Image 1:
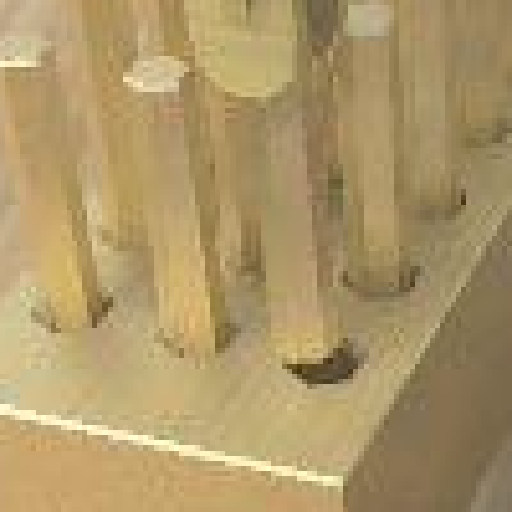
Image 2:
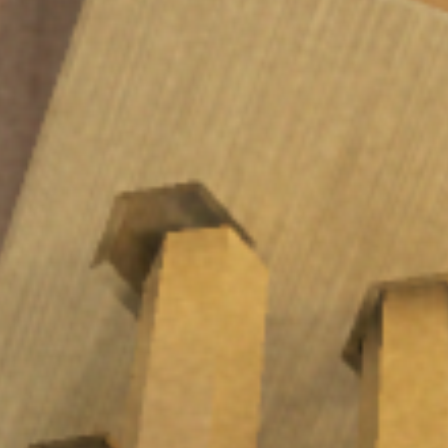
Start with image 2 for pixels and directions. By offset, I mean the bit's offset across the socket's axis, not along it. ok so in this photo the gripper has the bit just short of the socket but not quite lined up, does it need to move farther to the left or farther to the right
farther to the left

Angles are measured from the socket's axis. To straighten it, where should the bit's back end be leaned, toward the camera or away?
It should be leaned toward the camera.

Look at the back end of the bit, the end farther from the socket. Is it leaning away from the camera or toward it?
Away

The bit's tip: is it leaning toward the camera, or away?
toward

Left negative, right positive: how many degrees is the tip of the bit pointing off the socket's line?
-4°

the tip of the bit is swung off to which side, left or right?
left
